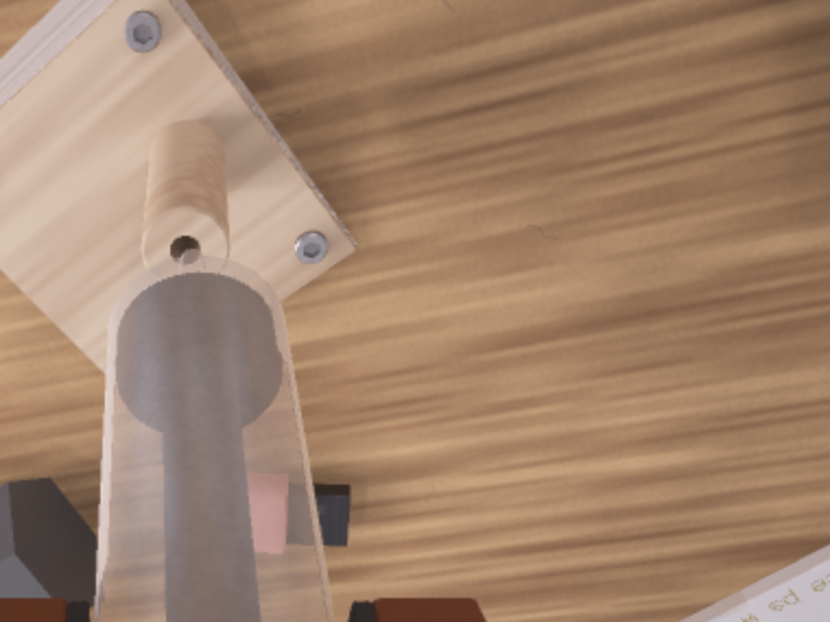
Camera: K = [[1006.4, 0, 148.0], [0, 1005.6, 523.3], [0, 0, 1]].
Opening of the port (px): [185, 250]
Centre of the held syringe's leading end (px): [192, 259]
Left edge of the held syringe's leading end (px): [180, 260]
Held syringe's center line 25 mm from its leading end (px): [199, 384]
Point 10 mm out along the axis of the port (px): [184, 284]
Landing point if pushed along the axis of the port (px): [193, 215]

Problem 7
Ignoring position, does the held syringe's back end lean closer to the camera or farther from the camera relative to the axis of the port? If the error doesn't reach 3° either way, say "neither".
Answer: Farther

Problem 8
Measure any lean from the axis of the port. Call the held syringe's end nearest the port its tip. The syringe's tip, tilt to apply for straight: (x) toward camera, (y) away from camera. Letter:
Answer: y

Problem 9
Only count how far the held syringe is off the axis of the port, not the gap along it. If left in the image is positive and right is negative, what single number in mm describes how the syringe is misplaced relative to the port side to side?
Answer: -0.9 mm

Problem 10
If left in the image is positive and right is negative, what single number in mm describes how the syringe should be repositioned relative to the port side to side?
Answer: +0.9 mm

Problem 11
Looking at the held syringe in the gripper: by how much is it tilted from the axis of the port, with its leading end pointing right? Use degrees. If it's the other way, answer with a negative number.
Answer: -2

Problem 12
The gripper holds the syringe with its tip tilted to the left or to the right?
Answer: The tip is tilted to the left.

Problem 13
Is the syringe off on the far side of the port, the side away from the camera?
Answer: No
